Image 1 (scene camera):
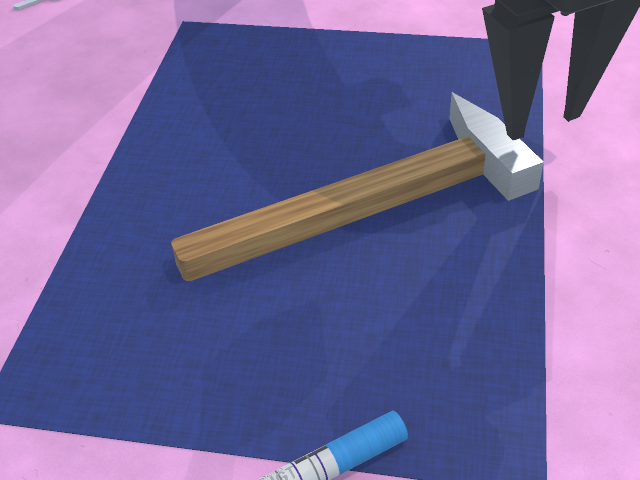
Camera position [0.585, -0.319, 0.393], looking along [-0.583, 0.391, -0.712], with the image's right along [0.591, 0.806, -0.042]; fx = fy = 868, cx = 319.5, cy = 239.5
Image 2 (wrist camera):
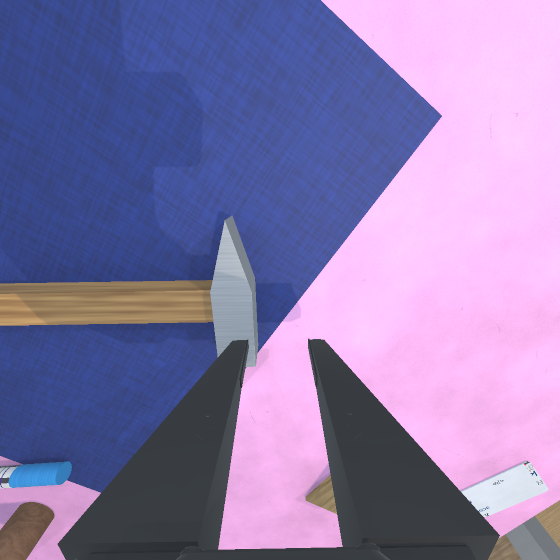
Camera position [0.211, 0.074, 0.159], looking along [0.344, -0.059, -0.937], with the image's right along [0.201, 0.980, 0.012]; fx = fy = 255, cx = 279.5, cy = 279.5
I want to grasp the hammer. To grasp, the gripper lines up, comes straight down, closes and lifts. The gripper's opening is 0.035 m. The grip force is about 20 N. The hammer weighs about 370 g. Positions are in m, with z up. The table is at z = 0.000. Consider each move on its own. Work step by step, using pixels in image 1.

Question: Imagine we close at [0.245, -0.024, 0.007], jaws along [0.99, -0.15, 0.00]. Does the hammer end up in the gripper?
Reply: Open fingertips: [383, 150] and [410, 179]
Their height above the table: 0.007 m
Way in: a finger hits the hammer at [414, 165].
Answer: No.

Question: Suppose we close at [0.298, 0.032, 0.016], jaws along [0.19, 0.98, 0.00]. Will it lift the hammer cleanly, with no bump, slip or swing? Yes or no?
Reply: Open fingertips: [491, 168] and [536, 152]
Their height above the table: 0.016 m
Way in: clear.
The fingers overlap it by 0.008 m from their tips.
Width at the pads: 0.023 m
Once gripped, the pads press on it head-on.
Weight: about 370 g
Center of mass: [473, 156], 0.026 m horizontally from the middle of where it's gripped
The pads can hold that.
Answer: Yes

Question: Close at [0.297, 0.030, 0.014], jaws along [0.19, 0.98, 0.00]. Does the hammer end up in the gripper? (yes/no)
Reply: Open fingertips: [487, 171] and [532, 155]
Their height above the table: 0.014 m
Way in: clear.
The fingers overlap it by 0.010 m from their tips.
Width at the pads: 0.023 m
Once gripped, the pads press on it head-on.
Weight: about 370 g
Center of mass: [473, 156], 0.025 m horizontally from the middle of where it's gripped
The pads can hold that.
Answer: yes

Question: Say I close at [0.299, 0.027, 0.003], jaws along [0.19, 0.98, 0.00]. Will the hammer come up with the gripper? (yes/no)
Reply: Open fingertips: [485, 186] and [530, 170]
Their height above the table: 0.003 m
Way in: clear.
The fingers overlap it by 0.021 m from their tips.
Width at the pads: 0.023 m
Once gripped, the pads press on it head-on.
Weight: about 370 g
Center of mass: [473, 156], 0.028 m horizontally from the middle of where it's gripped
The pads can hold that.
Answer: yes
